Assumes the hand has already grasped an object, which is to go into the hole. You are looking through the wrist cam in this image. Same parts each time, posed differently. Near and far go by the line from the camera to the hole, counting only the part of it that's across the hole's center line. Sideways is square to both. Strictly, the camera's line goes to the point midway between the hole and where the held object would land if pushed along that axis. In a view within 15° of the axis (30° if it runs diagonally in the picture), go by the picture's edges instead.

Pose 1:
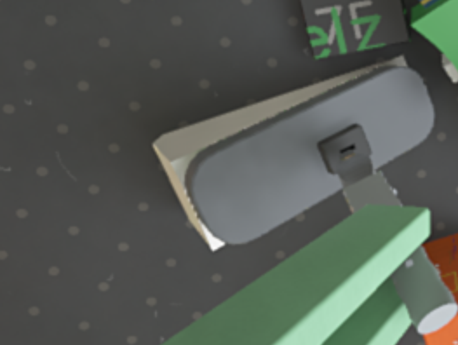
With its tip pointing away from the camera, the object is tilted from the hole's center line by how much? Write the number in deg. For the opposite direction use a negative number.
2
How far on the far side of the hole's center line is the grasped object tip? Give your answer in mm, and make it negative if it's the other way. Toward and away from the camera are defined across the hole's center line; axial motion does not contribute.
-1.2
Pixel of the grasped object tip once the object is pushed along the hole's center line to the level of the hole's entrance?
(342, 151)
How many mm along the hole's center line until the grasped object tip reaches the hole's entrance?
2.3 mm

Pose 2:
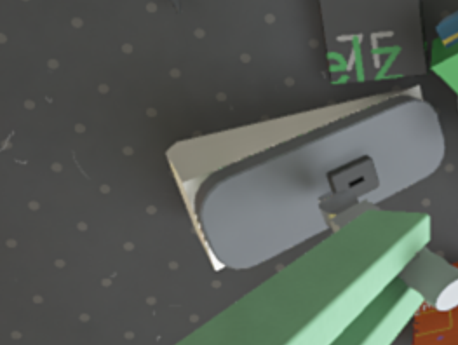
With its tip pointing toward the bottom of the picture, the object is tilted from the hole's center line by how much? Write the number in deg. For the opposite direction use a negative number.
4
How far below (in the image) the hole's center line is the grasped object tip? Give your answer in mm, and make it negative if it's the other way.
1.7
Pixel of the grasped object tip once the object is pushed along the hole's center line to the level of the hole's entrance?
(323, 195)
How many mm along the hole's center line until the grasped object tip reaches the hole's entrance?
0.2 mm
